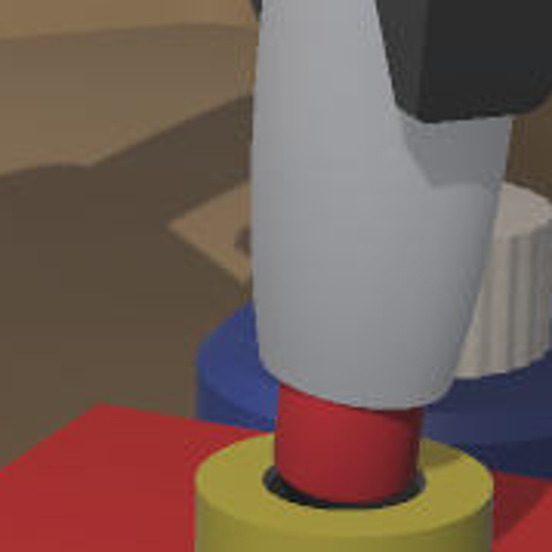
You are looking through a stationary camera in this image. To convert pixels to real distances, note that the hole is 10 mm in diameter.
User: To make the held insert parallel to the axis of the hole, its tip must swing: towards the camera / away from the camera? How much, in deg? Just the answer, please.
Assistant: 10° towards

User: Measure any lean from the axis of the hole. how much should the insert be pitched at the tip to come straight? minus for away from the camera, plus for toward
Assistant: +10°

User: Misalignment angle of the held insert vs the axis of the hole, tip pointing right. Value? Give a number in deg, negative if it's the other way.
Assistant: -4

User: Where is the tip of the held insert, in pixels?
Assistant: [344, 466]

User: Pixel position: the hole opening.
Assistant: [344, 480]

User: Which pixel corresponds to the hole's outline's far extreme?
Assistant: [345, 453]

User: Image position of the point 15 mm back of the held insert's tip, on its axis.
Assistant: [365, 265]

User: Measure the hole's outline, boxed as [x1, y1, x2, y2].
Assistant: [269, 453, 419, 508]

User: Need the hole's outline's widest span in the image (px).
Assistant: 151

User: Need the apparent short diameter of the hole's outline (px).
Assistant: 55

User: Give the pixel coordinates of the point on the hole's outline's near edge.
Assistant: [344, 508]

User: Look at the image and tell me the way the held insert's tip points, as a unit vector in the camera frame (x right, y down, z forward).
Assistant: [-0.11, 0.89, 0.43]

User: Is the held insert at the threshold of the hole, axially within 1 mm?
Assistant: Yes

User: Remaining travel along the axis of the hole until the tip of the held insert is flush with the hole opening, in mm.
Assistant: 1.0 mm

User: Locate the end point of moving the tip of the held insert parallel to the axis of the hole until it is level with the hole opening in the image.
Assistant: [343, 480]
